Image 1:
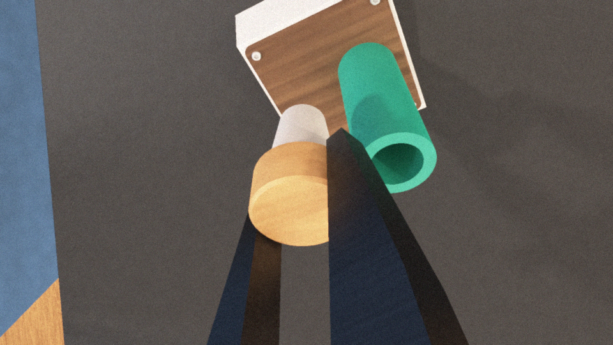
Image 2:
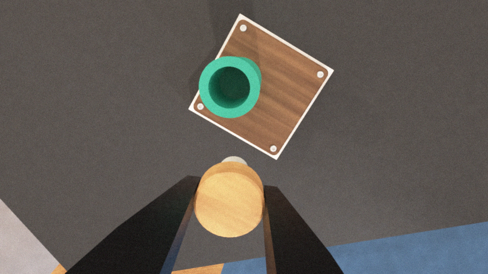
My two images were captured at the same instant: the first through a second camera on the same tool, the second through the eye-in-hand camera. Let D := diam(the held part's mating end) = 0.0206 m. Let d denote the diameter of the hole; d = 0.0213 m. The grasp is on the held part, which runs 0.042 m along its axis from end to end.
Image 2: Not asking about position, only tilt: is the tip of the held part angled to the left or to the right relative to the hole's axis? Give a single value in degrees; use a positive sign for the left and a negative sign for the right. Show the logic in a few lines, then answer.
Tip at (233, 170)
30 mm back along its center line: (230, 194)
If it were straight, that would be at (227, 193)
The difference has a component of 3.3 px to the right
At about 2.27 px/mm, that's 3.3 / 2.27 = 1.5 mm
Its tail end leans asin(1.5 / 30) = 3° that way, so its tip points to the left
Answer: 3
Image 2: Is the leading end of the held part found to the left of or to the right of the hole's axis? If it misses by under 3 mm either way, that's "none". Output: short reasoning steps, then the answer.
Tip at (233, 170), hole at (229, 87)
Gap along the axis ≈ 3.2 mm
Pushed straight in, it lands at (234, 168)
Its miss has a component of 4.5 px to the right
Scale that way ≈ 1.91 px/mm
Offset = 4.5 / 1.91 = 2.4 mm
Answer: none
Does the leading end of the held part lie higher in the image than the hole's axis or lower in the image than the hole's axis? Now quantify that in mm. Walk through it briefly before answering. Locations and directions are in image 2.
Tip at (233, 170), hole at (229, 87)
Gap along the axis ≈ 3.2 mm
Pushed straight in, it lands at (234, 168)
Its miss has a component of 80.5 px toward the bottom of the picture
Scale that way ≈ 1.87 px/mm
Offset = 80.5 / 1.87 = 43.0 mm
Answer: 43.0 mm lower
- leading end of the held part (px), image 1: (302, 123)
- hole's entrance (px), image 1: (396, 164)
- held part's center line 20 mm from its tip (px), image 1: (302, 162)
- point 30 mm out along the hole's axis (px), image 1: (414, 222)
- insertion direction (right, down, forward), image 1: [-0.04, -0.66, 0.75]
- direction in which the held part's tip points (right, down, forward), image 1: [0.00, -0.69, 0.73]
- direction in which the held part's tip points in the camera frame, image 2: [0.01, -0.25, 0.97]
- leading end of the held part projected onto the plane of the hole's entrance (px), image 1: (302, 118)
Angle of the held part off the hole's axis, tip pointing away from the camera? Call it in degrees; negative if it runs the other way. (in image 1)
-1
